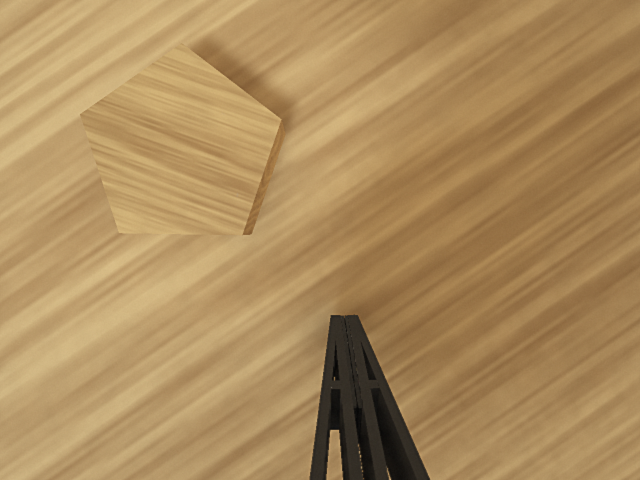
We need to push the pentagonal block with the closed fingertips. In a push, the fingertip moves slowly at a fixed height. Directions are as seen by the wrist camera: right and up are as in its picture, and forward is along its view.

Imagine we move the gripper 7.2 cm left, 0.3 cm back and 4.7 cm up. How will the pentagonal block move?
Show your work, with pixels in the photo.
The push goes from (343, 331) to (128, 192).
In the photo, it goes mostly left.
The center of mass is at (190, 155).
The push's line passes below the center of mass.
Pushing left, below the center of mass, turns it clockwise.
Answer: It slides, and turns clockwise by about 25° (seen from above).

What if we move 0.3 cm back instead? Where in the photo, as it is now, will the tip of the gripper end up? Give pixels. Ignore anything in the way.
(344, 334)

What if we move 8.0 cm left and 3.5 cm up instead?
(109, 228)

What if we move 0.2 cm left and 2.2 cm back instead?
(342, 356)
